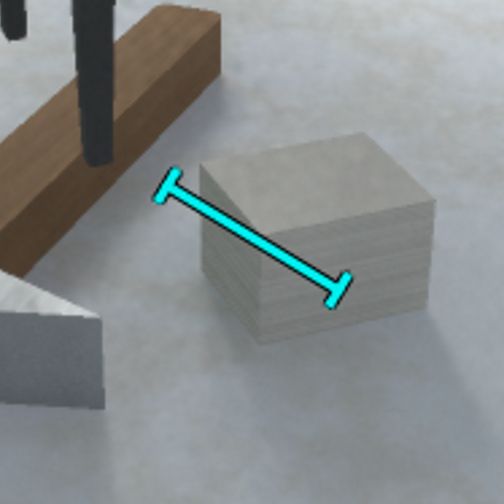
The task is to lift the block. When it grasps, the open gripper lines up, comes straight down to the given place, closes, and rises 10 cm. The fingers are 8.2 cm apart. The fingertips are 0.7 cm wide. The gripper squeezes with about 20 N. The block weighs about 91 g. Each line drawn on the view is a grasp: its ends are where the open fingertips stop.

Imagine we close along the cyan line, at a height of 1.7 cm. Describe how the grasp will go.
It's held firmly, and lifts cleanly.
